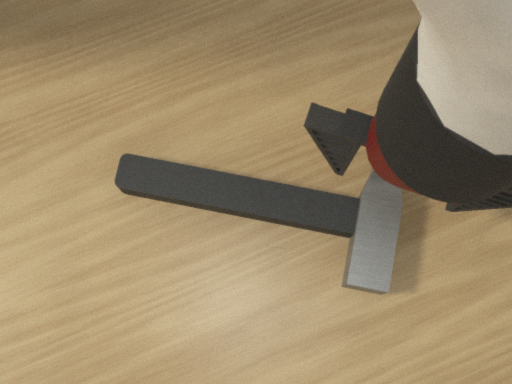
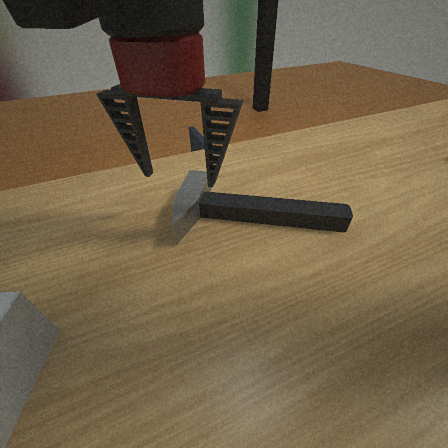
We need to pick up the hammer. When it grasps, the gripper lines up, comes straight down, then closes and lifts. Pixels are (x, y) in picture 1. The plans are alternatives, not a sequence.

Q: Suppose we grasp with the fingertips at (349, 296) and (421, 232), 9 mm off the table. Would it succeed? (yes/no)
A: no

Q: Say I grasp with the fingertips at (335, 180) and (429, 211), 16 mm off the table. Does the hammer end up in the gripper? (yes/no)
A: yes

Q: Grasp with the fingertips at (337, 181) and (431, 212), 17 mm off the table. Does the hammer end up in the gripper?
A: Yes.
